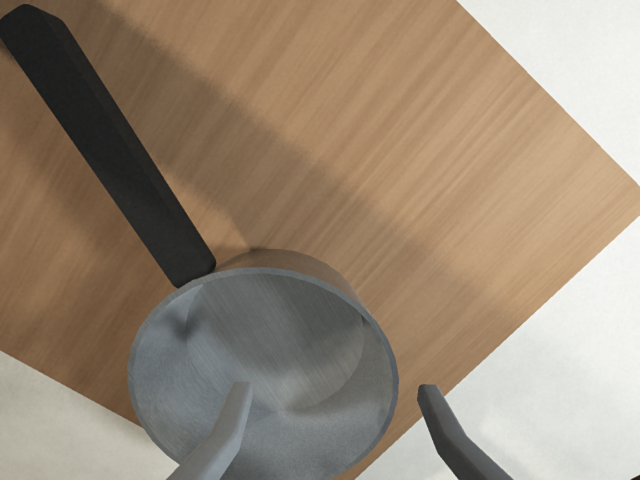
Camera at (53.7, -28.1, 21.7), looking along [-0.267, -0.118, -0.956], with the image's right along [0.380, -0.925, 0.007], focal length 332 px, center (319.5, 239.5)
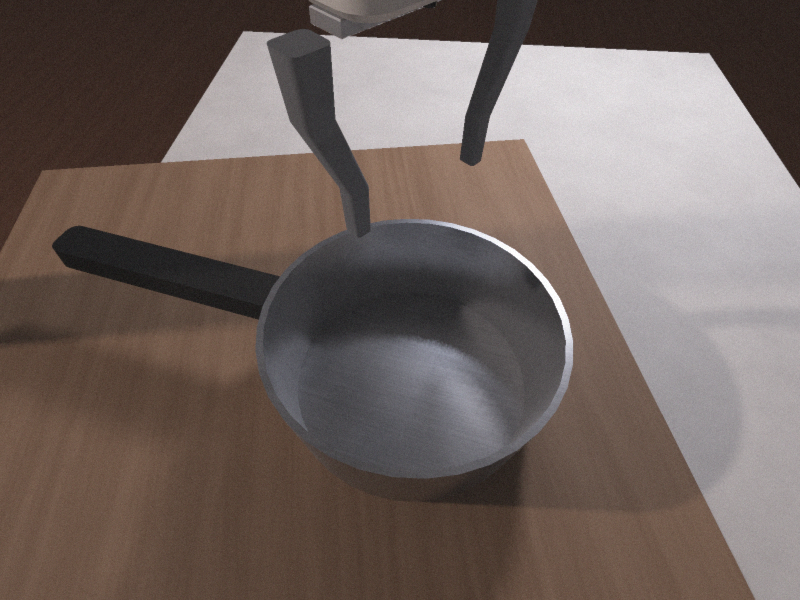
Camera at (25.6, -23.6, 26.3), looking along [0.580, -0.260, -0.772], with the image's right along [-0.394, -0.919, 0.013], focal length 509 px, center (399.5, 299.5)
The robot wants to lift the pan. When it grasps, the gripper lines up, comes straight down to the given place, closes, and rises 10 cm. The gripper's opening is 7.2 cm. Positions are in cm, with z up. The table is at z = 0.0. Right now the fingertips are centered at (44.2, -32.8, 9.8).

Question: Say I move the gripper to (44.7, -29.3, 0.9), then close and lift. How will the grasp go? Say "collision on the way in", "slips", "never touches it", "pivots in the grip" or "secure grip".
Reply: collision on the way in

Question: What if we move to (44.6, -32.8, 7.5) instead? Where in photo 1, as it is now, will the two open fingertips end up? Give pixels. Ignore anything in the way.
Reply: (263, 351) and (407, 353)

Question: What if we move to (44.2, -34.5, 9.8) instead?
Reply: (288, 402) and (451, 405)

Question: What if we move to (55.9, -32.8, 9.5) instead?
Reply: (364, 126) and (568, 131)
